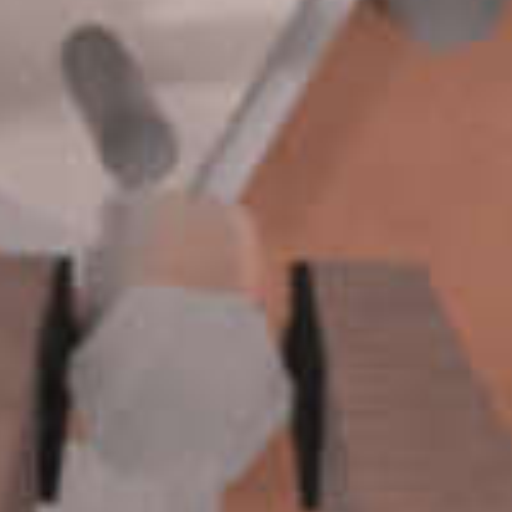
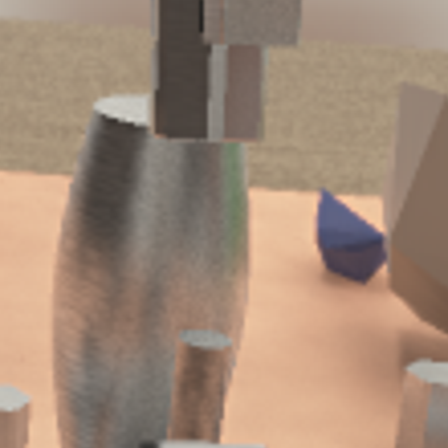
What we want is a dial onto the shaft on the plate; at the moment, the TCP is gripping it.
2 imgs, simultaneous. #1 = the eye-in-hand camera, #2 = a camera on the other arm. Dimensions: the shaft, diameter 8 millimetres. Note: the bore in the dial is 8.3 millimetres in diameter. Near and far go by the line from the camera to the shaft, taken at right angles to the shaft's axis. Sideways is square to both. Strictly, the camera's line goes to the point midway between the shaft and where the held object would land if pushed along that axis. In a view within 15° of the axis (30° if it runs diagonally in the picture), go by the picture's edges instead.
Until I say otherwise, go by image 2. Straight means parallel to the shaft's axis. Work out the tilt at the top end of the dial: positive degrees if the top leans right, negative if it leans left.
-4°
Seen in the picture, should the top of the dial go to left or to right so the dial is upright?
right
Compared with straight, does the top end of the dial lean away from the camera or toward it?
away
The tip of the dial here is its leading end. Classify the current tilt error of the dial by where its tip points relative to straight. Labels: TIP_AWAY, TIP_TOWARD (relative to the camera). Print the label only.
TIP_TOWARD
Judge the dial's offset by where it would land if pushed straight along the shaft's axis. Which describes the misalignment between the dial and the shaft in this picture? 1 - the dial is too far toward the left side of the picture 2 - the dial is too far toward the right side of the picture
1
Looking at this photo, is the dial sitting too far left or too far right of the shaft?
It's sitting too far left.
